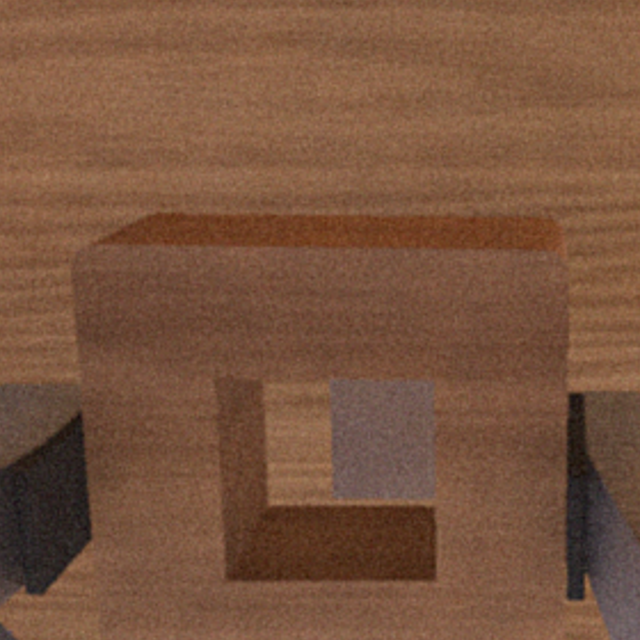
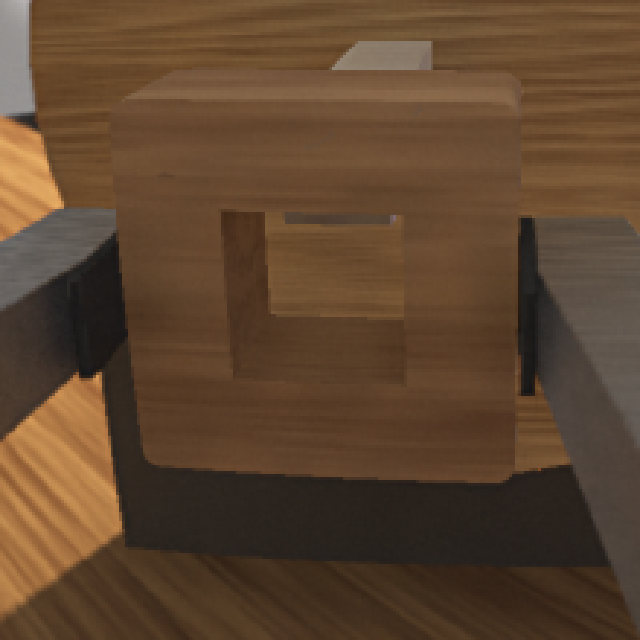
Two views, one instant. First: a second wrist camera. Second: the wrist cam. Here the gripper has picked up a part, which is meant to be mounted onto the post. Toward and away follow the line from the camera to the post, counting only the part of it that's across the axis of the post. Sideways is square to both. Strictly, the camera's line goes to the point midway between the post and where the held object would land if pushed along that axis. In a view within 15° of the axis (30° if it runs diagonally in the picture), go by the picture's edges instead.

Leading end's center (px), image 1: [357, 418]
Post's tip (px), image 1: [394, 440]
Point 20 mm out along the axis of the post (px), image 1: [365, 514]
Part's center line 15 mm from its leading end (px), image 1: [332, 473]
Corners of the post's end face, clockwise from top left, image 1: [329, 379], [456, 380], [457, 499], [333, 498]
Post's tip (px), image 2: [336, 172]
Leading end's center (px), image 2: [342, 243]
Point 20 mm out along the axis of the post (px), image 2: [305, 222]
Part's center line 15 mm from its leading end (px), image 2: [317, 292]
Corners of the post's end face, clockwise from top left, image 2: [280, 117], [390, 118], [391, 225], [284, 224]
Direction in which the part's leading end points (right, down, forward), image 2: [0.00, -0.26, 0.97]
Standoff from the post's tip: 9.9 mm
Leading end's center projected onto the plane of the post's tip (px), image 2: [354, 217]
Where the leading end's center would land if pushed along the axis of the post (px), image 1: [372, 388]

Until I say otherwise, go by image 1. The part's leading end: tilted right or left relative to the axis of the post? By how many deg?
Left, 0.6°

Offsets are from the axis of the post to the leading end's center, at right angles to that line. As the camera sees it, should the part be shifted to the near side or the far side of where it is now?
the far side

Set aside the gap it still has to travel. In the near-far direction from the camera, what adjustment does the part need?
Move it farther from the camera.

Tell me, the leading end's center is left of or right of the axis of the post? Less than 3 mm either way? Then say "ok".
Left

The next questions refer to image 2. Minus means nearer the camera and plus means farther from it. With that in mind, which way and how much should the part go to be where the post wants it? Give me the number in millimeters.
-3.8 mm
